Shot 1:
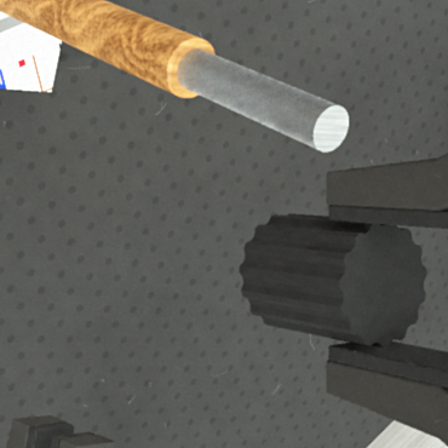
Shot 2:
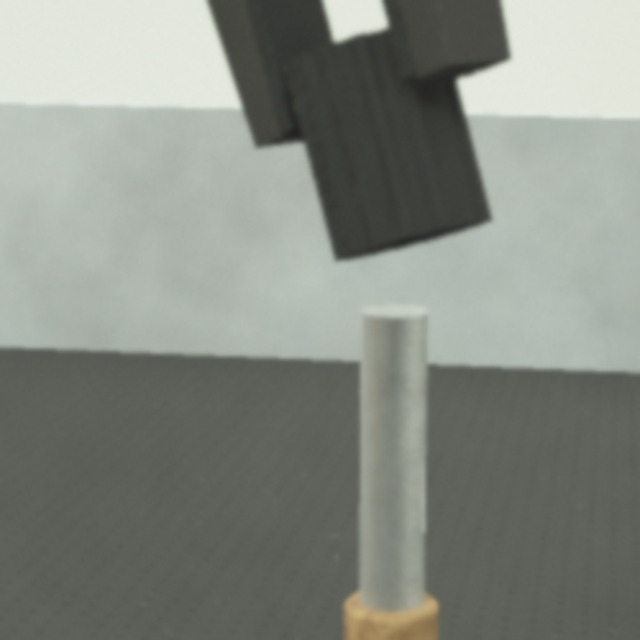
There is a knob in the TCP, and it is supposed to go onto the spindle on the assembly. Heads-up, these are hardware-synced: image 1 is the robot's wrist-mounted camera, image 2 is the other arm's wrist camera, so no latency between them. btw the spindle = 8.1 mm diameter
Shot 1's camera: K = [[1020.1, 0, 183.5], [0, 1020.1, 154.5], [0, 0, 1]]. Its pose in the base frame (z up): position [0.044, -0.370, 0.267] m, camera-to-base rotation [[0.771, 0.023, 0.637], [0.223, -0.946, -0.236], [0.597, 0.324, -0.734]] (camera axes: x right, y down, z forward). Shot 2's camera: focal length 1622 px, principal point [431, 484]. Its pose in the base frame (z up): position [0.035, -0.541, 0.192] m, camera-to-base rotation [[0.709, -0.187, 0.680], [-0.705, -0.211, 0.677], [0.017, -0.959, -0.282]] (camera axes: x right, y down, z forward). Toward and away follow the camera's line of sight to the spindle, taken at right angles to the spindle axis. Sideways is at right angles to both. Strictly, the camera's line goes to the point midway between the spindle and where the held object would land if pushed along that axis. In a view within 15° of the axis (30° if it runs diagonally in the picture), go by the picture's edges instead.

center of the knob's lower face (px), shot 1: [283, 270]
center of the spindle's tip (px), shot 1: [331, 128]
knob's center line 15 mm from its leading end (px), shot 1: [355, 280]
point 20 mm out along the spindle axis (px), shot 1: [424, 169]
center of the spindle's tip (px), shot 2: [394, 310]
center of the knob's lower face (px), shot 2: [413, 241]
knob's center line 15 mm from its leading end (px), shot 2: [377, 100]
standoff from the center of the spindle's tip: 11.9 mm
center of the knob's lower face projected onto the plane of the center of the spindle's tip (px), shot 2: [412, 352]
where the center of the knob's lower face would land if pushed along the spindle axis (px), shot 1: [233, 239]
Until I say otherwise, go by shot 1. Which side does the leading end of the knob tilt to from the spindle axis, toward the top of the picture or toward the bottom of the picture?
down
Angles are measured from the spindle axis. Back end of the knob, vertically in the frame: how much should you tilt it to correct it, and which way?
17°, down
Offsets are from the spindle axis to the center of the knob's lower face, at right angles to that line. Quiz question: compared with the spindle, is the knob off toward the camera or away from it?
Toward it
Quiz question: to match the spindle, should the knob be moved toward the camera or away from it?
Away from it
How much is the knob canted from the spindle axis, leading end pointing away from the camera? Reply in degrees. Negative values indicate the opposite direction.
9
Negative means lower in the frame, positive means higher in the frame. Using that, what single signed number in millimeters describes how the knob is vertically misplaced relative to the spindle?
-23.3 mm
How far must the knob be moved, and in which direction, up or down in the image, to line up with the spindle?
23.3 mm up
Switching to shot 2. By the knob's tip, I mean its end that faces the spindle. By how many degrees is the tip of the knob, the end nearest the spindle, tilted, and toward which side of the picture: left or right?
15° to the right
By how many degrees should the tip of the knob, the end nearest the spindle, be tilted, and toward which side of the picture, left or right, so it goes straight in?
15° to the left
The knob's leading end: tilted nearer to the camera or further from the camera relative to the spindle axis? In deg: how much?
12° nearer
